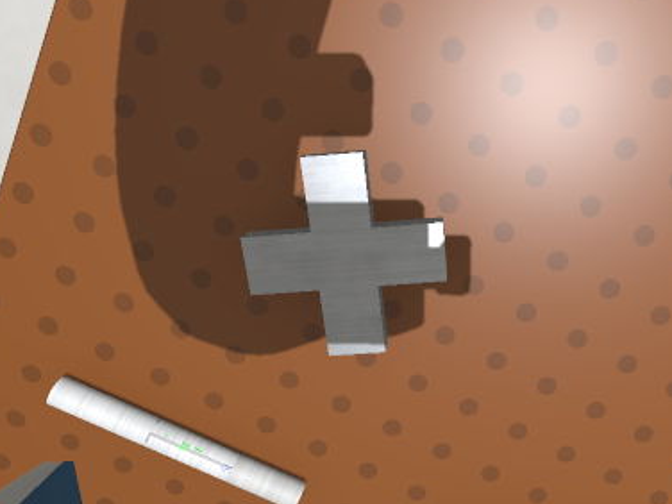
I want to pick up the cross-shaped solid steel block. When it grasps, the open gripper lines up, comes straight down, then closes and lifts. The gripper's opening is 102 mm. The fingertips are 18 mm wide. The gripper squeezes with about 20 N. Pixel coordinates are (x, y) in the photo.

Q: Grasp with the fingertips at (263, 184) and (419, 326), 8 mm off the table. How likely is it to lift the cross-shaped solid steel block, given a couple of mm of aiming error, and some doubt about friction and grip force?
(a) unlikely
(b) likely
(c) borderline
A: b
